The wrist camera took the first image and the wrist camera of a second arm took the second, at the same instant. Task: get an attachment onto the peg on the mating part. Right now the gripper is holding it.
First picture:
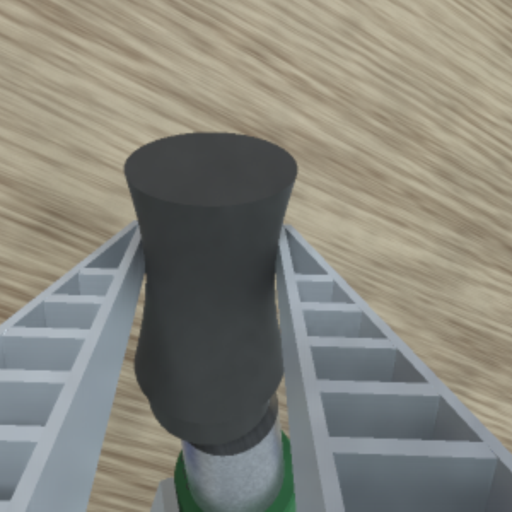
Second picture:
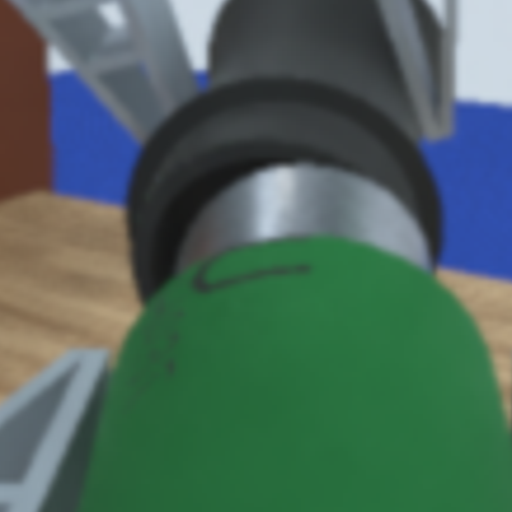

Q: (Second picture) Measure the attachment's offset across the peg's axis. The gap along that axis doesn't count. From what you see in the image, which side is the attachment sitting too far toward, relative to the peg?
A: The left

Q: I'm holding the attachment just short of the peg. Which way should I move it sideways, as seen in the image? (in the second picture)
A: Right.

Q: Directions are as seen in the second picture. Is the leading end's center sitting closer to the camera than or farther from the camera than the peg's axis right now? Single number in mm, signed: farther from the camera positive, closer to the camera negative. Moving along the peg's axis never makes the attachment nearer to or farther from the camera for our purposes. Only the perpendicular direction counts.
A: 1.8

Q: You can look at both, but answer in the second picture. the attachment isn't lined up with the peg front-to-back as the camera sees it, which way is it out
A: back, away from the camera

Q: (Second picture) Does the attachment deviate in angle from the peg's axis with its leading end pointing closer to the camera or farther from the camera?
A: Farther

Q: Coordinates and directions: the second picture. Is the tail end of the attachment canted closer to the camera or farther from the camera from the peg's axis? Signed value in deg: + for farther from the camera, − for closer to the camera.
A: -2

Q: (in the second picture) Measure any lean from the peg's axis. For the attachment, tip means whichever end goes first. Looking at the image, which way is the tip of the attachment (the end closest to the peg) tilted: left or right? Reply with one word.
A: left
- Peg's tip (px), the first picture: (227, 405)
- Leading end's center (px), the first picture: (209, 386)
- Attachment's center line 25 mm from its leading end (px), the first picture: (210, 303)
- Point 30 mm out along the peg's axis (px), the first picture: (213, 307)
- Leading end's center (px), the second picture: (271, 269)
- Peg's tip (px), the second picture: (304, 281)
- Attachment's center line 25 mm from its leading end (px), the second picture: (299, 168)
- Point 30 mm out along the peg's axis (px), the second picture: (303, 163)
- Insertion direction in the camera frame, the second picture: [0.05, 0.30, -0.95]
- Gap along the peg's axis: 5.8 mm
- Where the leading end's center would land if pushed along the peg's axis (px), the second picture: (270, 296)
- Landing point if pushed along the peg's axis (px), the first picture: (212, 404)
